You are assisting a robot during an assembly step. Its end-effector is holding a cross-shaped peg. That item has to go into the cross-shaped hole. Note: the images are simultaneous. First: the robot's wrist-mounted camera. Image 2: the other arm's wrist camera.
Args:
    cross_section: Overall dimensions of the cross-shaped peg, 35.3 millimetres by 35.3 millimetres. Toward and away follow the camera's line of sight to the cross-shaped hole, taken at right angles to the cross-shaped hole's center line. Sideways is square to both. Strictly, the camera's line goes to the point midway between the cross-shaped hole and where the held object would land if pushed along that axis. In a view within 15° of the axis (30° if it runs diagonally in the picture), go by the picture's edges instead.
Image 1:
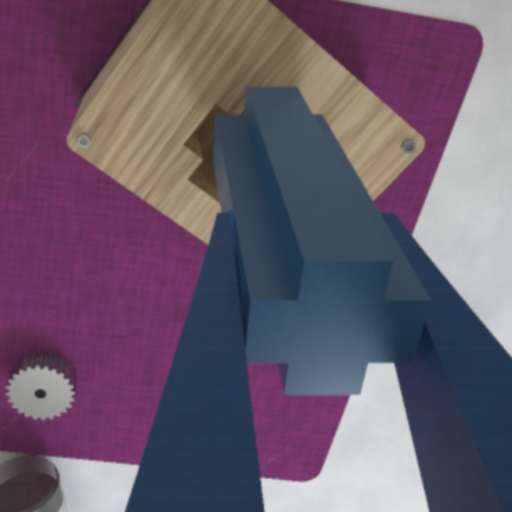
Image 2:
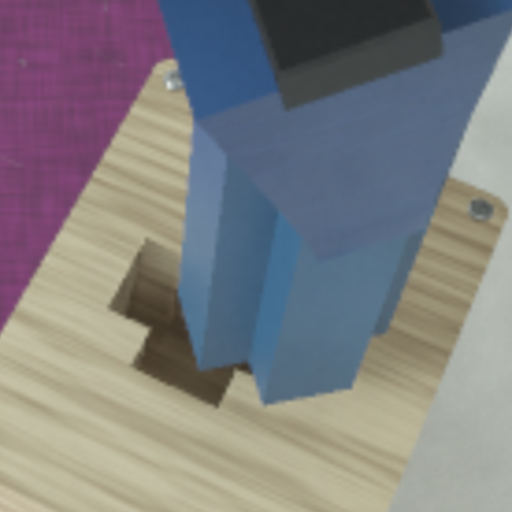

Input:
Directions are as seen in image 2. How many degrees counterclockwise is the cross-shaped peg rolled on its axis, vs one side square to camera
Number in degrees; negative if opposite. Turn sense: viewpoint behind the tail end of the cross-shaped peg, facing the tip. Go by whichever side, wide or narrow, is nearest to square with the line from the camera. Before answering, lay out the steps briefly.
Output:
Across its tip, its midline runs from (188, 331) to (372, 295)
Square to the camera, that would run from (188, 293) to (375, 334)
So it's rolled about 27° counterclockwise
Final answer: 27
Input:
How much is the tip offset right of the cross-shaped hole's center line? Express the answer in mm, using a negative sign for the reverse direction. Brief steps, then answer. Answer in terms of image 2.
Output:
Tip at (280, 313), cross-shaped hole at (211, 312)
Gap along the axis ≈ 10.8 mm
Pushed straight in, it lands at (268, 338)
Its miss has a component of 62.6 px right
Scale that way ≈ 5.18 px/mm
Offset = 62.6 / 5.18 = 12.1 mm
Final answer: 12.1
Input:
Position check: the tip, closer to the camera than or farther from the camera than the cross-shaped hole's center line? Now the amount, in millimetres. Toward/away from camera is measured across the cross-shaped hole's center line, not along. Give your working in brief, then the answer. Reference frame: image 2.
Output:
Image 2: tip at (280, 313), cross-shaped hole at (211, 312)
Image 1: tip at (266, 137), cross-shaped hole at (238, 155)
Let g be the gap along the axis, d the offset away from image 2's camera, and s the offset to the right in image 2
s ≈ 12.1 mm
In image 2 it looks 4.3 mm out along the axis: 0.48 g + 0.88 d - 0.04 s = 4.3
In image 1 it looks -1.6 mm out along the axis: 0.34 g - 0.81 d - 0.47 s = -1.6
Solving: g = 10.9 mm, d = -0.5 mm
Final answer: Closer, 0.5 mm
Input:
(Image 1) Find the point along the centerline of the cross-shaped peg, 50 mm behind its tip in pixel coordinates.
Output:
(292, 210)
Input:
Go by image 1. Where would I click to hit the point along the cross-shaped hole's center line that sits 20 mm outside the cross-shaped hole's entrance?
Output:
(246, 174)
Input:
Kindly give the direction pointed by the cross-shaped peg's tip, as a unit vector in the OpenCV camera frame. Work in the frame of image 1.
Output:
[0.00, -0.55, 0.83]
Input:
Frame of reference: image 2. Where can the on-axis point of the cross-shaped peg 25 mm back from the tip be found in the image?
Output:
(295, 248)
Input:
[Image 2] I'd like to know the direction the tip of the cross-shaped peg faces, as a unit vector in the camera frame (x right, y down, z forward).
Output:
[0.10, 0.46, 0.88]
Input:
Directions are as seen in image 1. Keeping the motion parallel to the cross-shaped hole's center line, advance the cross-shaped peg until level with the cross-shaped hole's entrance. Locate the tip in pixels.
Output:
(261, 129)
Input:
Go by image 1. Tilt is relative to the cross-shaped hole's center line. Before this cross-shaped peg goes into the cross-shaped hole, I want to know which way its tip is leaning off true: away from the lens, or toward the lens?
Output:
Toward the lens
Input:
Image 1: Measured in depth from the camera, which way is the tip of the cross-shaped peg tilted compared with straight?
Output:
Toward the camera
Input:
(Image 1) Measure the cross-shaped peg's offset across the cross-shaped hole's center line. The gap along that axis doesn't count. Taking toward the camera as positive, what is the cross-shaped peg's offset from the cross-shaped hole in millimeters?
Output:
4.8 mm
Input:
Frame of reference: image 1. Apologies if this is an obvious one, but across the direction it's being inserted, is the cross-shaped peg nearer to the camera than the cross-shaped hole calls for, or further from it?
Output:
nearer
